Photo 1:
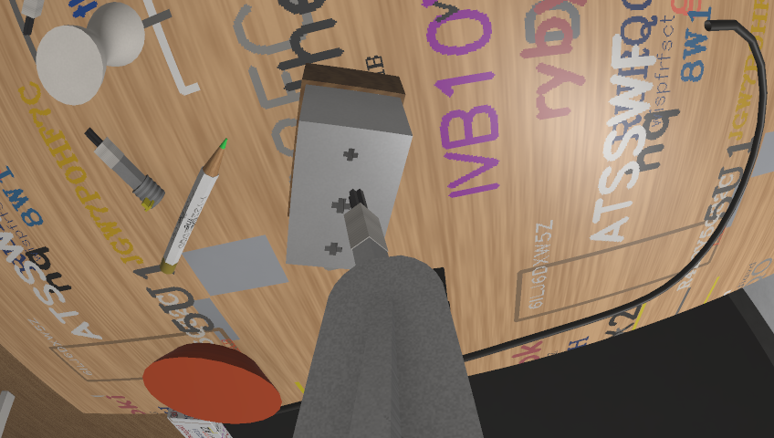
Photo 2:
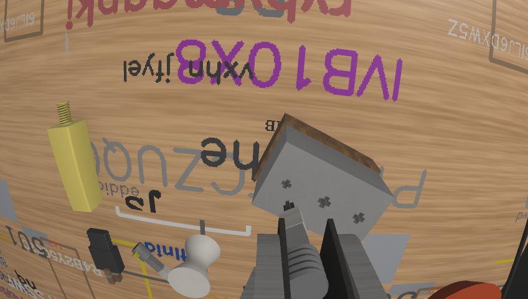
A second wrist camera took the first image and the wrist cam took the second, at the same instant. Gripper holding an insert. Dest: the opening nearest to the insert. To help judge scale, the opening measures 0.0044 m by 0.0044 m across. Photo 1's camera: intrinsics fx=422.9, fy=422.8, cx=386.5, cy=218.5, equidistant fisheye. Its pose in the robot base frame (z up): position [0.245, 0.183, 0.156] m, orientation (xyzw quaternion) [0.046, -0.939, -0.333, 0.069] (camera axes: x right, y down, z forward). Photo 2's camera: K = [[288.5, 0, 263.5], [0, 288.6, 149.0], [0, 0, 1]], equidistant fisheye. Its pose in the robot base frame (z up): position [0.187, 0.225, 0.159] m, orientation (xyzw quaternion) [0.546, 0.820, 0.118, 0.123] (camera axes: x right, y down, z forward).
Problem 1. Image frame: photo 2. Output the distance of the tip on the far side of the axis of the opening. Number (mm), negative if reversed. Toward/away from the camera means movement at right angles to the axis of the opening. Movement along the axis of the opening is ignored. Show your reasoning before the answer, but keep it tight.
Photo 2: tip at [288, 205], opening at [286, 184]
Photo 1: tip at [355, 193], opening at [350, 154]
Let g be the gap along the axis, d the offset away from photo 2's camera, and s the offset to the right in photo 2
s ≈ 0.9 mm
In photo 2 it looks 7.8 mm out along the axis: 0.44 g + 0.9 d - 0.01 s = 7.8
In photo 1 it looks 0.7 mm across the axis (right is positive): -0.96 d + 0.28 s = 0.7
Solving: g = 18.7 mm, d = -0.5 mm
So: -0.5
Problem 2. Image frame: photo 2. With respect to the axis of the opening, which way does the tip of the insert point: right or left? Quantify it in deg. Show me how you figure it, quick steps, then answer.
Tip at [288, 205]
30 mm back along its center line: [298, 249]
If it were straight, that would be at [288, 257]
The difference has a component of 9.3 px right
At about 3.58 px/mm, that's 9.3 / 3.58 = 2.6 mm
Its back end leans asin(2.6 / 30) = 5° that way, so its tip points left
So: 5° left
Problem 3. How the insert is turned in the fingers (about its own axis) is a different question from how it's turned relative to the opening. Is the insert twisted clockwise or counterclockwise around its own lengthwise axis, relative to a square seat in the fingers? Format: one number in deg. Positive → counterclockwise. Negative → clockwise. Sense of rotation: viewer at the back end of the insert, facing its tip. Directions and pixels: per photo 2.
+25
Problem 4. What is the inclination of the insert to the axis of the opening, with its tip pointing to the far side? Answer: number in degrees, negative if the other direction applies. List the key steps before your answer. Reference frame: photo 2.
Tip at [288, 205]
30 mm back along its center line: [298, 249]
If it were straight, that would be at [288, 257]
The difference has a component of 7.4 px to the near side
At about 2.69 px/mm, that's 7.4 / 2.69 = 2.8 mm
Its back end leans asin(2.8 / 30) = 5° that way, so its tip points to the far side
So: +5
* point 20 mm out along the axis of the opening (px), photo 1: [353, 194]
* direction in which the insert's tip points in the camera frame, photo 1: [-0.21, -0.66, 0.72]
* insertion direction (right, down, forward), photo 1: [-0.10, -0.63, 0.77]
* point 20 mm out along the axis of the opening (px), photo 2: [286, 207]
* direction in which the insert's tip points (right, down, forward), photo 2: [-0.01, -0.24, 0.97]
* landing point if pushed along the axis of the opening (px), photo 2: [288, 183]
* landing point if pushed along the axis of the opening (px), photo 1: [353, 156]
